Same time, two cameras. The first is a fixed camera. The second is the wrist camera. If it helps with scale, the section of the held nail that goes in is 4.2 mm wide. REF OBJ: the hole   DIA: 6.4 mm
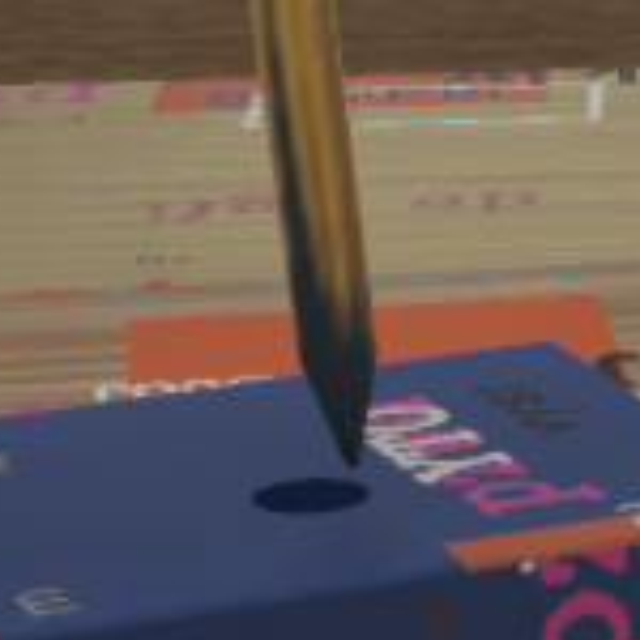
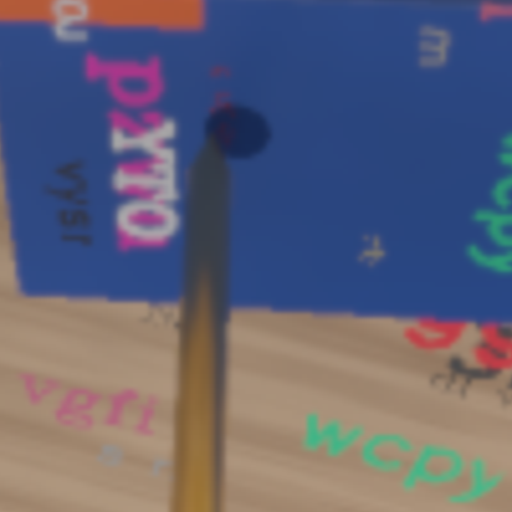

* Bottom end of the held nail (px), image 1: [353, 466]
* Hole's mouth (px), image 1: [310, 496]
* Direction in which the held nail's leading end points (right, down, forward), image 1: [0.04, 0.84, 0.55]
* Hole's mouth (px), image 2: [237, 132]
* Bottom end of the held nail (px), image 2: [210, 137]
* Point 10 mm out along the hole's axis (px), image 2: [226, 203]
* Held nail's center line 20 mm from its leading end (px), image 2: [206, 268]
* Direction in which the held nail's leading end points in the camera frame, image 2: [0.04, -0.75, 0.66]
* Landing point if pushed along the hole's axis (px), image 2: [212, 127]
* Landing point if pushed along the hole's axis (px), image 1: [355, 492]
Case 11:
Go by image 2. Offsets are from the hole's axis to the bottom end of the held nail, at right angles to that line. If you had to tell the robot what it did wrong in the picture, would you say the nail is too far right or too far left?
I'd say it's too far left.
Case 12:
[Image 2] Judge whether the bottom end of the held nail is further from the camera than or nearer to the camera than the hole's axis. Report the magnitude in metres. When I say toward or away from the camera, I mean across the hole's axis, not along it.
0.0002 m nearer
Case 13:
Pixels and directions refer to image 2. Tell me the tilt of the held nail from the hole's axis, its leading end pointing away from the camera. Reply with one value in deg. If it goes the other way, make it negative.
6.3
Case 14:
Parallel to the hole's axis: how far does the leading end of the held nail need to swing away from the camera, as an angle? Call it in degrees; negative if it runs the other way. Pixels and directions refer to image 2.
-6.3
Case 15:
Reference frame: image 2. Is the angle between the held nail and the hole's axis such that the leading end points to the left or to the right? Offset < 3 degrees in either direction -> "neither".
Left
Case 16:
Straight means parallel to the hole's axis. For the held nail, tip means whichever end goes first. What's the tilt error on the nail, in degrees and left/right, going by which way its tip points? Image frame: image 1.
2.9° right
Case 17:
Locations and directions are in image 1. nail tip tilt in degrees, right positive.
2.9
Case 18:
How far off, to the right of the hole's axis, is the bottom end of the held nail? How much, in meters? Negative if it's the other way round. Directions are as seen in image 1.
0.0024
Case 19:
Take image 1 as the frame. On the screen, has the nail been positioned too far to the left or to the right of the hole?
It has been positioned too far to the right.
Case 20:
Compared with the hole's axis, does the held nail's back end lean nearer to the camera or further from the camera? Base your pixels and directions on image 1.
Nearer
